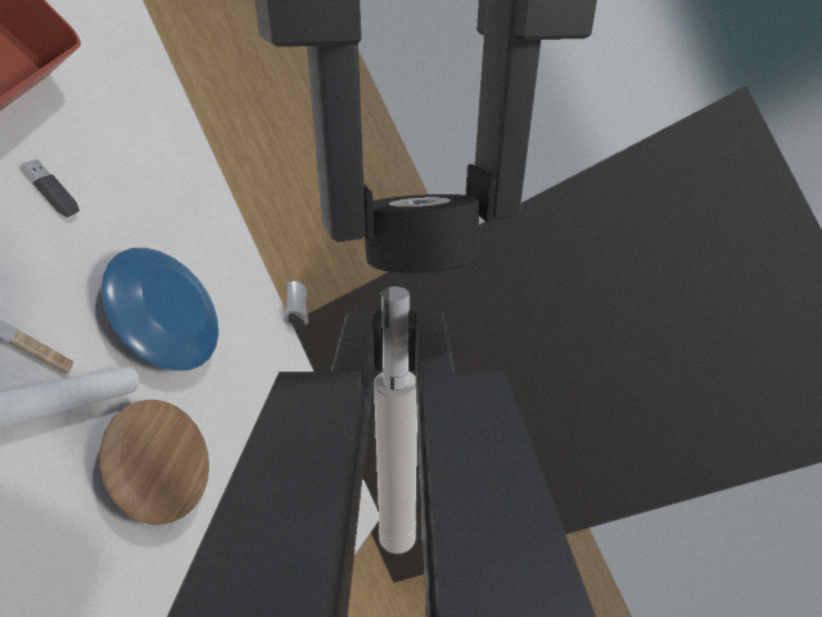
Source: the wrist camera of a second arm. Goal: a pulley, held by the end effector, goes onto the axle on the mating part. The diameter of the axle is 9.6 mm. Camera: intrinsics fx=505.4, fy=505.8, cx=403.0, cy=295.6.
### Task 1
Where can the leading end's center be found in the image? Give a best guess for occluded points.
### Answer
(422, 258)
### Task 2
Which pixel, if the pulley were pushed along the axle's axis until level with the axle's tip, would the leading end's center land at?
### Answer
(421, 295)
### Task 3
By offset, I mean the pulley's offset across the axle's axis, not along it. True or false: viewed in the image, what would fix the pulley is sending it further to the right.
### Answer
False
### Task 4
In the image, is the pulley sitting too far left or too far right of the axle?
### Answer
Right
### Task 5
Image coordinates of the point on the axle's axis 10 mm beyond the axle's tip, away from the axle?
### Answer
(394, 267)
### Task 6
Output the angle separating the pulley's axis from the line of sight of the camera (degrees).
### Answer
76 degrees
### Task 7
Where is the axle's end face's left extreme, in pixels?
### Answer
(381, 293)
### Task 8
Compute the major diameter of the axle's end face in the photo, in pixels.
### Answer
28 px
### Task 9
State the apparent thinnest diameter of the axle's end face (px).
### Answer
14 px
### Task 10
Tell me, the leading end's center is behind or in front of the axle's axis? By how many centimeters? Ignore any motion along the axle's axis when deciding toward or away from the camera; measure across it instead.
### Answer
In front, 0.1 cm
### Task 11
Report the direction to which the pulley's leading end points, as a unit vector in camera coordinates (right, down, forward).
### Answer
[0.06, 0.95, 0.31]
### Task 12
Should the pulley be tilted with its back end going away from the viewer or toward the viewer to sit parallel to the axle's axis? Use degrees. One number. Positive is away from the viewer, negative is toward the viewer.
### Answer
-12
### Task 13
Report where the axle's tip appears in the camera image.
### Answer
(395, 293)
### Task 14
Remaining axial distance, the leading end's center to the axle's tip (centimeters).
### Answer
1.4 cm
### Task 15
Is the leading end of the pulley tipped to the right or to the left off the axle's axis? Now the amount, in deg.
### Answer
Right, 4 degrees
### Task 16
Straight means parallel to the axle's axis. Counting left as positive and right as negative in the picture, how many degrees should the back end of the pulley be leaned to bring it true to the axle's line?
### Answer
-4°
